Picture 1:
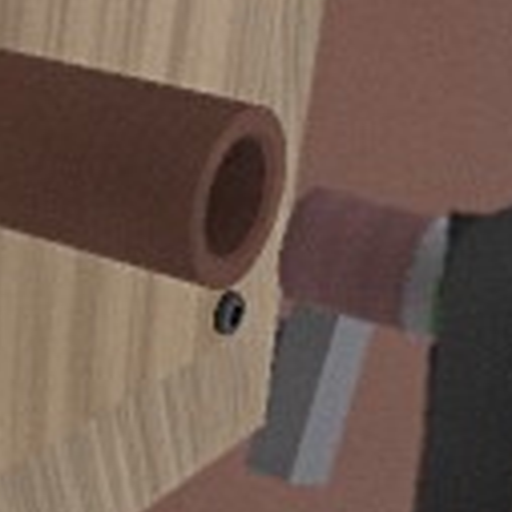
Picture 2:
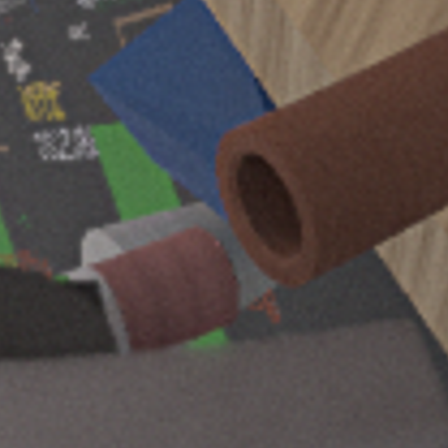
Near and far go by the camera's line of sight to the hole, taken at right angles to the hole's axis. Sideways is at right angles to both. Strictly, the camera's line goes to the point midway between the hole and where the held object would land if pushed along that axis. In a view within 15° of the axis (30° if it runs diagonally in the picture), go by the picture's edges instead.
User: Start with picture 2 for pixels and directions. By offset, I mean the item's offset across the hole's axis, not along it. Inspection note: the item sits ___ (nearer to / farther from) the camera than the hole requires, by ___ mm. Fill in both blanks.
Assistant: Nearer to, 2.3 mm
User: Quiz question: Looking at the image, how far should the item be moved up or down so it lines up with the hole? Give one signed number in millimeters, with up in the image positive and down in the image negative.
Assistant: +3.9 mm
